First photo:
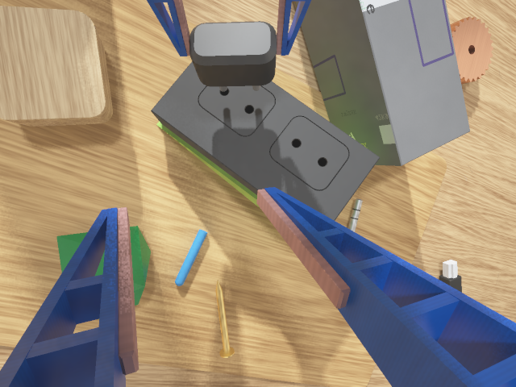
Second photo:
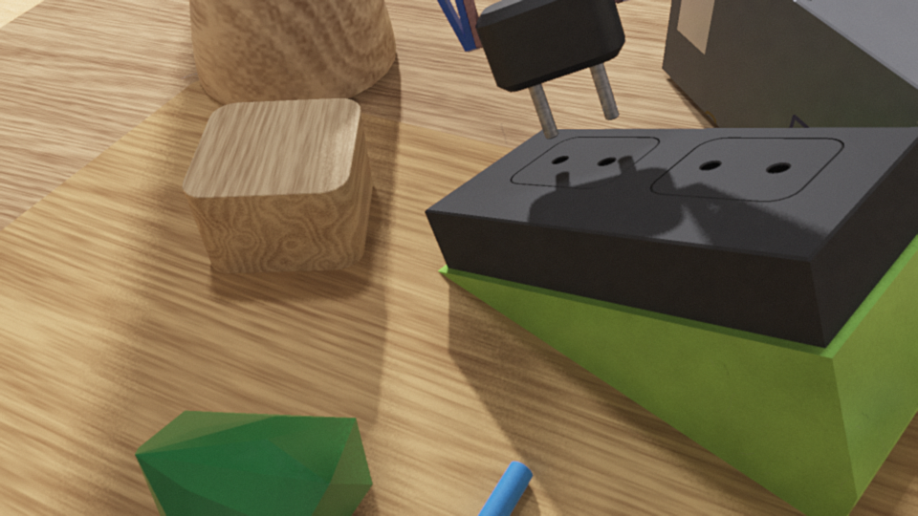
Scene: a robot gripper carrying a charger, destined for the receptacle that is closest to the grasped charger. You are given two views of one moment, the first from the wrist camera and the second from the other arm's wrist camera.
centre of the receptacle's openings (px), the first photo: (236,100)
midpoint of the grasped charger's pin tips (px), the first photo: (239,88)
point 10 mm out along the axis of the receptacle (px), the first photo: (235,92)
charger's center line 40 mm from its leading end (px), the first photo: (232,42)
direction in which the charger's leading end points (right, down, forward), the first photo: [0.03, 0.16, 0.99]
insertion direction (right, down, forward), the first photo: [0.01, 0.13, 0.99]
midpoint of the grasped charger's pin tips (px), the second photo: (582,127)
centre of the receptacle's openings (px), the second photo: (582,160)
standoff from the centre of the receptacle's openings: 9.3 mm
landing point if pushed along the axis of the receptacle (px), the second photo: (590,155)
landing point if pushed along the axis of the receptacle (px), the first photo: (240,95)

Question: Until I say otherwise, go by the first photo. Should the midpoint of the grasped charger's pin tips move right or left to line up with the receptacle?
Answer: left

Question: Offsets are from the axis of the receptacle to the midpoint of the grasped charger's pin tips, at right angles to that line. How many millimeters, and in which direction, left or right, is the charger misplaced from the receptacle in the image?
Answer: 2.7 mm, right

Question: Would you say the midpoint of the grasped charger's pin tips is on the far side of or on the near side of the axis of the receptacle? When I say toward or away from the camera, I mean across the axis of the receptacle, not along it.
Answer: far side

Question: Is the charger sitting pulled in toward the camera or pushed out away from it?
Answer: Pushed out away from the camera, 2.6 mm.

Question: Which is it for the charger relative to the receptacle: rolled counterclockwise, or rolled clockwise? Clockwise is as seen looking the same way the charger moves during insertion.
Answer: counterclockwise

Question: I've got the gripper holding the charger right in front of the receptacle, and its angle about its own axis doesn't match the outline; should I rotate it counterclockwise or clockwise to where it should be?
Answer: Rotate it 37.5° clockwise.

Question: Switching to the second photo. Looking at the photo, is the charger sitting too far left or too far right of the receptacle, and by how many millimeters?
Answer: Too far right, 2.8 mm

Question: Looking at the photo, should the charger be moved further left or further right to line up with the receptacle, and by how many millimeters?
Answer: Further left, 2.8 mm
